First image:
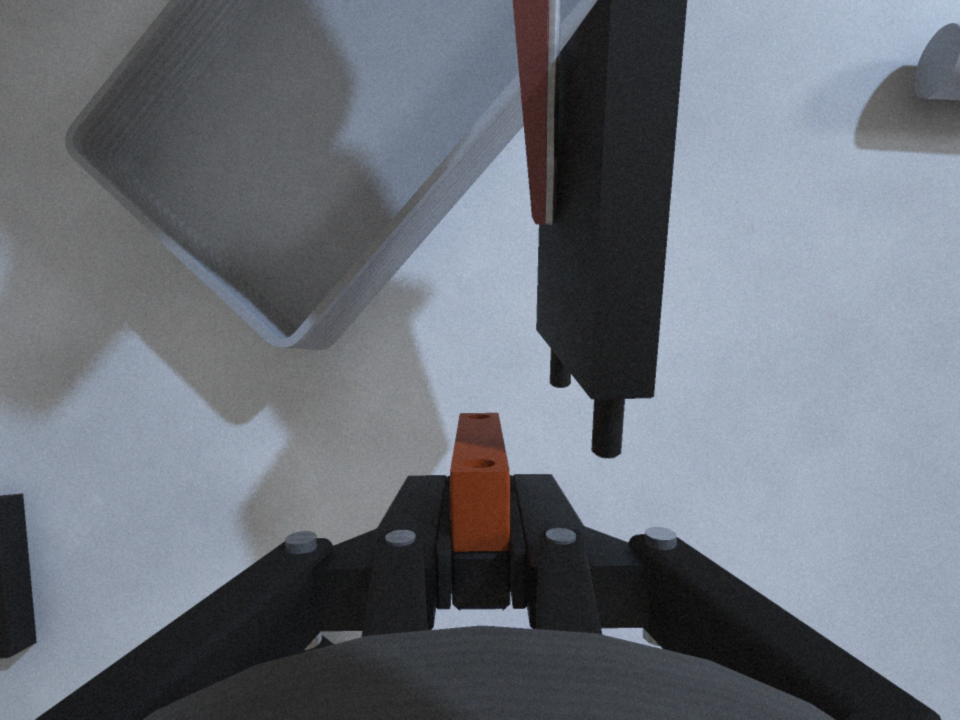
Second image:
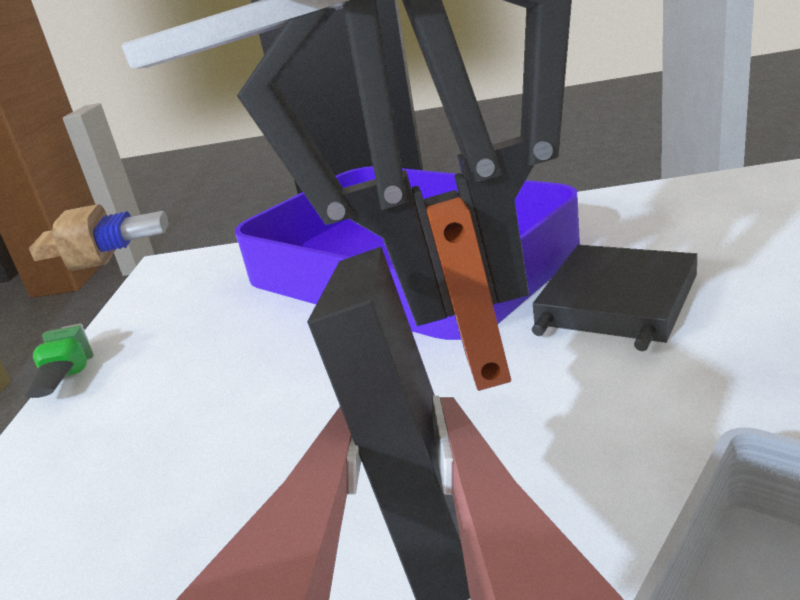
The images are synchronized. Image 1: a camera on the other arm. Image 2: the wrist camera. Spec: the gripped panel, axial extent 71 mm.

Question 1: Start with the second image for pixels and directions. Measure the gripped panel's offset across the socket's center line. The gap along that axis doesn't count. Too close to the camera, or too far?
Too far.

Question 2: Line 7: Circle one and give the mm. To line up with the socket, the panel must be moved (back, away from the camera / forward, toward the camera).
Forward, toward the camera, 3 mm

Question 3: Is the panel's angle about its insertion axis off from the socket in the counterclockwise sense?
Yes.

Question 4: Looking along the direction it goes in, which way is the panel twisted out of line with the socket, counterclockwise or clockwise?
It's twisted 3° counterclockwise out of line.

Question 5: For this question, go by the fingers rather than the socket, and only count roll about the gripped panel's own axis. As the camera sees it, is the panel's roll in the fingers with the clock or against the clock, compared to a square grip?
against the clock

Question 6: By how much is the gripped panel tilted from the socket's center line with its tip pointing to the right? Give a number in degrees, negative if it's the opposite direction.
+1

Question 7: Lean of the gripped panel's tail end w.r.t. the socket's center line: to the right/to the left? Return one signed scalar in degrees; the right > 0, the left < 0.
-1

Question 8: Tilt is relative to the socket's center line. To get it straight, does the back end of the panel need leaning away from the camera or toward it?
Away from the camera

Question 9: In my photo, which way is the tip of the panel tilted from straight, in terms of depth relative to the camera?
Away from the camera

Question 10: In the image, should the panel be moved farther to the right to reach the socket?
Yes

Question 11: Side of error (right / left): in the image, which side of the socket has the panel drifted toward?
Left

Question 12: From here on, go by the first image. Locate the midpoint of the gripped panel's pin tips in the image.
[579, 414]

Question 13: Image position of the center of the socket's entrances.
[479, 435]

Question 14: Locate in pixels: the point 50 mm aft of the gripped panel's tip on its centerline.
[591, 163]

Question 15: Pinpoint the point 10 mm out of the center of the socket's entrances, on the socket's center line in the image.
[478, 387]

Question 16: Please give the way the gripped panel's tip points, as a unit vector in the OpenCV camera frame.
[0.00, 0.97, 0.25]

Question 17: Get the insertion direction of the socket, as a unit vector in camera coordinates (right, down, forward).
[0.01, 1.00, 0.09]

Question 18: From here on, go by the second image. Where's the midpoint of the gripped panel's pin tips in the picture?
[398, 343]

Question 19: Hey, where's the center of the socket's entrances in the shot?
[473, 304]

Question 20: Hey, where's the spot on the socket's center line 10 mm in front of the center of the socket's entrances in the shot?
[479, 319]

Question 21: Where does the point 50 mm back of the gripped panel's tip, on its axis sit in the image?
[397, 416]

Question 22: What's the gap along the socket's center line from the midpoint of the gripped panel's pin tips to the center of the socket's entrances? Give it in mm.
4 mm

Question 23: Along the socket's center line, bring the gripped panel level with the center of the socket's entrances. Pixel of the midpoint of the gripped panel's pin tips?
[397, 337]

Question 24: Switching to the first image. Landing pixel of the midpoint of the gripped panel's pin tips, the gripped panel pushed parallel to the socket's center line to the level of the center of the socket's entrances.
[579, 431]
